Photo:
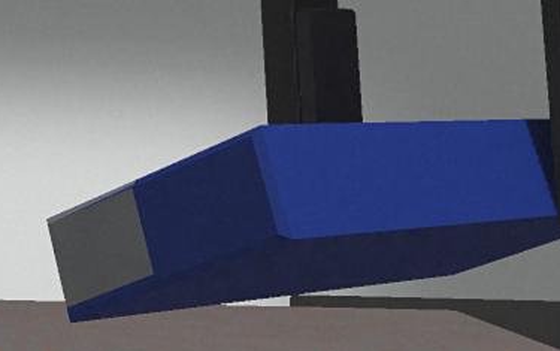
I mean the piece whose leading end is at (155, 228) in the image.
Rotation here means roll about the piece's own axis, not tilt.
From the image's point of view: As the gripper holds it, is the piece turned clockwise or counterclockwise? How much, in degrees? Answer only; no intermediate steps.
16° counterclockwise
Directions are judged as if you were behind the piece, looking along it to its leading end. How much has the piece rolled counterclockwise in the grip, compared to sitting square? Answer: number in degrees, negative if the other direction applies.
-16
